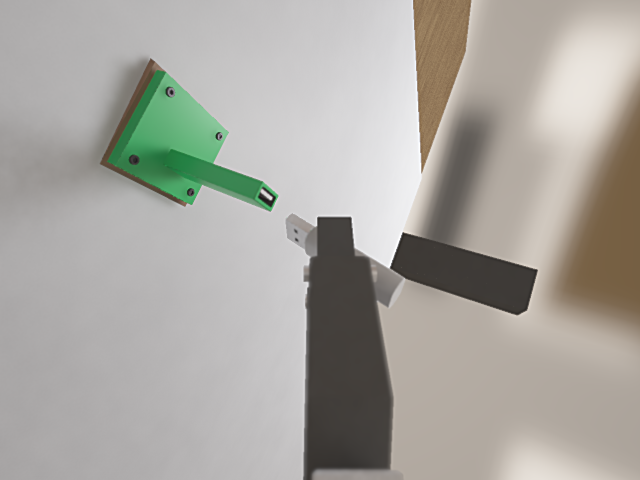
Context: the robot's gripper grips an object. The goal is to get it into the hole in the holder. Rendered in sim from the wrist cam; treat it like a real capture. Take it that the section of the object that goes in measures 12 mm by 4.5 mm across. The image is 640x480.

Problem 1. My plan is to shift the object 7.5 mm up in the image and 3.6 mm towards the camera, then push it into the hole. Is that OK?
Not yet. Swing the object's tail end 9° up in the image, pivoting on its leading end. Twist it 30° counterclockwise, as seen from its tail end. Then make that move, and slide it straight in.

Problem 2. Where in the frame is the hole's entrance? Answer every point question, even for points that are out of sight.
[267, 197]

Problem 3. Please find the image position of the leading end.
[289, 225]

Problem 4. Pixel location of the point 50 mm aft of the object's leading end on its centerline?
[394, 292]

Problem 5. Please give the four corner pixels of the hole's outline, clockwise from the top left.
[262, 185], [276, 197], [271, 208], [257, 197]

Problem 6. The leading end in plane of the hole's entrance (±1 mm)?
no

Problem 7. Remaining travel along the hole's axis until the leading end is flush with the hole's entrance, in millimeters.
12.6 mm

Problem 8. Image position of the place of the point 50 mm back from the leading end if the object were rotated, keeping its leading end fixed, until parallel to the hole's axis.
[405, 272]

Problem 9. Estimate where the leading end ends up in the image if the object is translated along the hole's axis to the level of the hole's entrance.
[265, 215]
